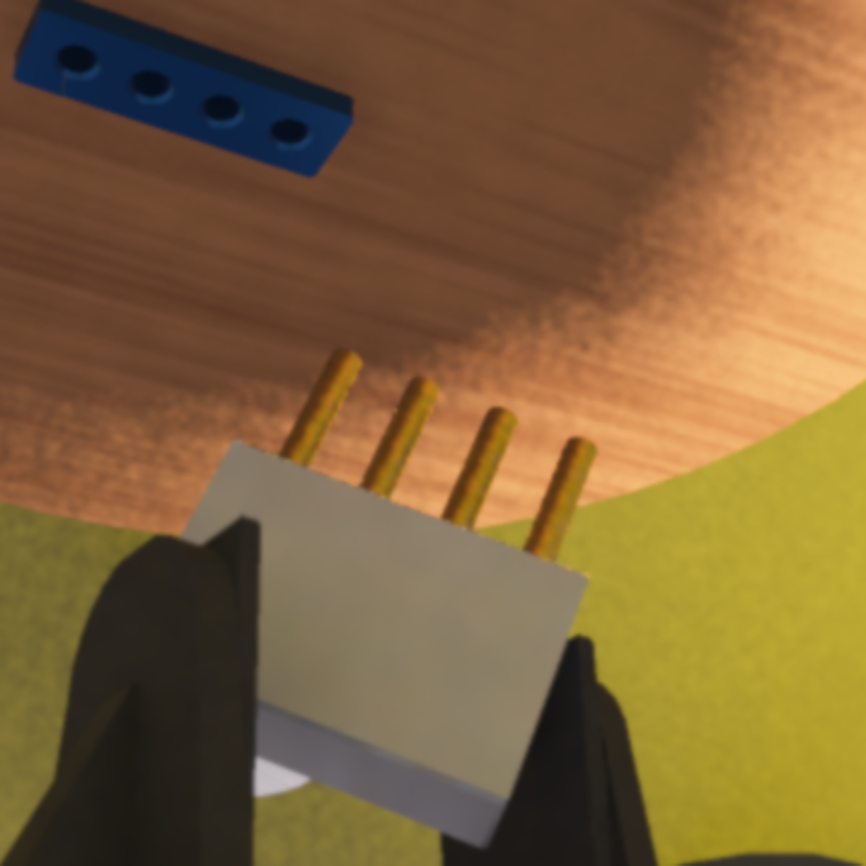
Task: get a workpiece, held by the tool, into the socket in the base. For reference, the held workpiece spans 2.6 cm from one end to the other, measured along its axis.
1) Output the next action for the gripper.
Tilt the workpiece's back end 21.5° right and 6.6° farther from the camera, pivoting on its leading end. Turn it 20.8° clockwise, as seen from its back end. Move the workpiece 17.7 mm left. Then slide it straight in.
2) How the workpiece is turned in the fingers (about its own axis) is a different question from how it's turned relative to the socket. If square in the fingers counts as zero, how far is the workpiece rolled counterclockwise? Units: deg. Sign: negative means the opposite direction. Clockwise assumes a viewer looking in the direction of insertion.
32.6
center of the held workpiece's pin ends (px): [462, 403]
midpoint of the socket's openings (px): [186, 99]
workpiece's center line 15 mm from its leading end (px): [376, 594]
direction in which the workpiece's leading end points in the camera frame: [0.36, -0.76, 0.55]
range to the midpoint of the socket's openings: 11.7 cm
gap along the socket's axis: 23.9 mm
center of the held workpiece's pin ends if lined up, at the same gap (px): [169, 396]
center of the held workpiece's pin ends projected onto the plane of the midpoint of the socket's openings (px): [449, 107]
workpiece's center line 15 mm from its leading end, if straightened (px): [472, 625]
